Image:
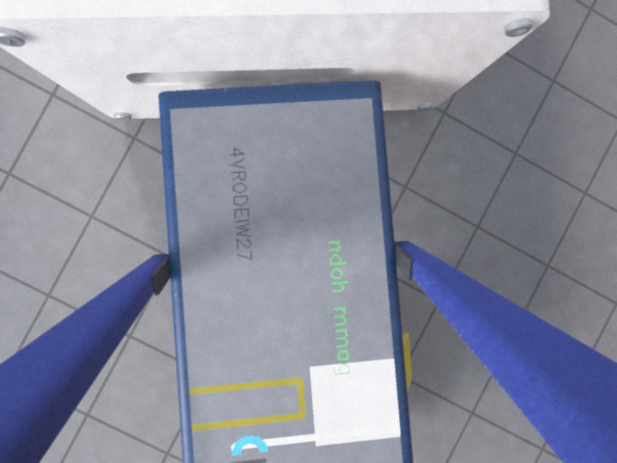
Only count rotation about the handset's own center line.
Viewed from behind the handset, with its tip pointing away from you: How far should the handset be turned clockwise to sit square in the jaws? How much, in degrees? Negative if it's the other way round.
0
